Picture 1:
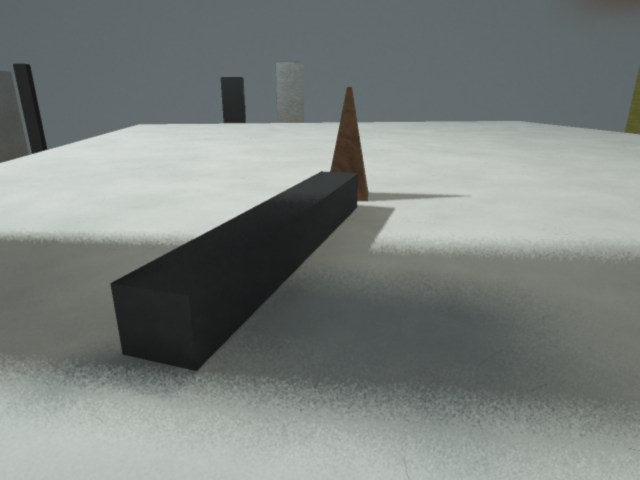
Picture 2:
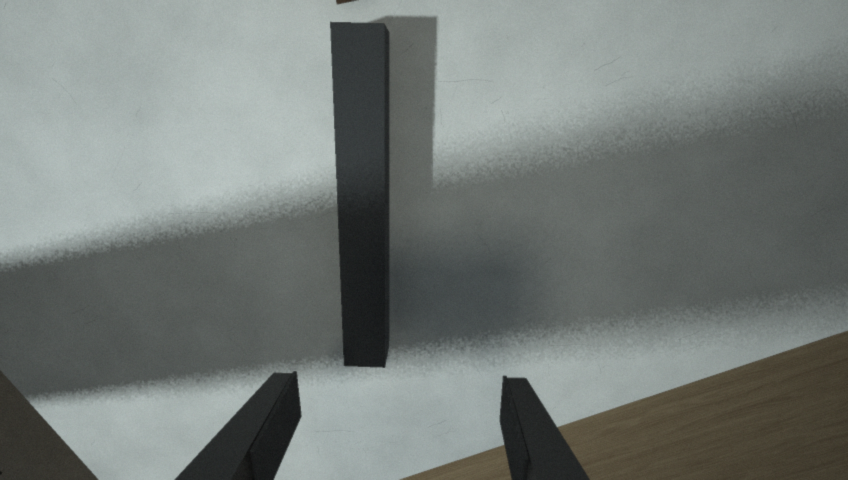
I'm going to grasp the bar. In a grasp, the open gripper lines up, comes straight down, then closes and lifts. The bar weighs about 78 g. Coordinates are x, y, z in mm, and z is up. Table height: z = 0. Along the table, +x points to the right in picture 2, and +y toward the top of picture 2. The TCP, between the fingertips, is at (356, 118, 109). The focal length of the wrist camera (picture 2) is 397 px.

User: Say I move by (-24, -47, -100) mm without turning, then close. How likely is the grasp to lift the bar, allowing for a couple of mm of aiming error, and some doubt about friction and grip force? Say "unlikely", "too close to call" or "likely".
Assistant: likely
